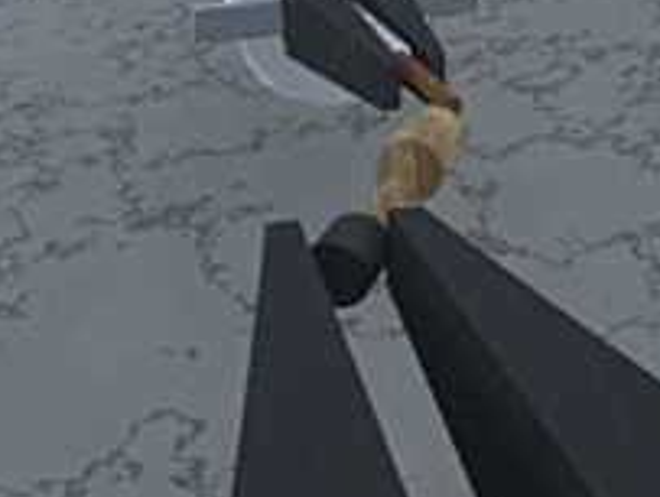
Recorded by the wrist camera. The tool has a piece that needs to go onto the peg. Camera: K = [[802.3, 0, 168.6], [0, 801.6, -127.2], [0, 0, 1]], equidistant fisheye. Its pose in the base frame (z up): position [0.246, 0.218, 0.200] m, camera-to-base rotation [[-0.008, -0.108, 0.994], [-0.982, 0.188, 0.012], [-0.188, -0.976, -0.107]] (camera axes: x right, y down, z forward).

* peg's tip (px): (452,107)
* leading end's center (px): (437,128)
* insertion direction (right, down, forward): [0.01, -0.02, 1.00]
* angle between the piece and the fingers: 31 degrees
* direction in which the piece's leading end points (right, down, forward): [0.52, -0.06, 0.85]
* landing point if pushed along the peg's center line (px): (427,117)
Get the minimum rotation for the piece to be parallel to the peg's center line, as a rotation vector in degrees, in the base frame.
[3, -4, 31]
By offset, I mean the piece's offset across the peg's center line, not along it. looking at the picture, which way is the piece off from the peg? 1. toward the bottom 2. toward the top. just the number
1
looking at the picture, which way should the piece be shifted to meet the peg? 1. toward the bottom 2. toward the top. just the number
2
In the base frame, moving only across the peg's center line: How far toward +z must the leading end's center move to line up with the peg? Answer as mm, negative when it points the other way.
1.0
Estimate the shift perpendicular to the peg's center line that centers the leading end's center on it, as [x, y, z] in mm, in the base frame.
[0.1, -6.0, 1.0]
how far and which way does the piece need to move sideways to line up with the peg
5.7 mm right
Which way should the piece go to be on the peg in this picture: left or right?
right
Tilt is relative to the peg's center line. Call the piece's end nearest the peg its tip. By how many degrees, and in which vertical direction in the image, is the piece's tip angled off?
2° up
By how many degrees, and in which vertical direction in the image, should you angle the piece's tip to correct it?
2° down
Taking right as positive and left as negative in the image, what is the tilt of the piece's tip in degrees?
31°
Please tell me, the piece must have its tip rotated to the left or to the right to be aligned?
To the left.
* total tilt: 31 degrees
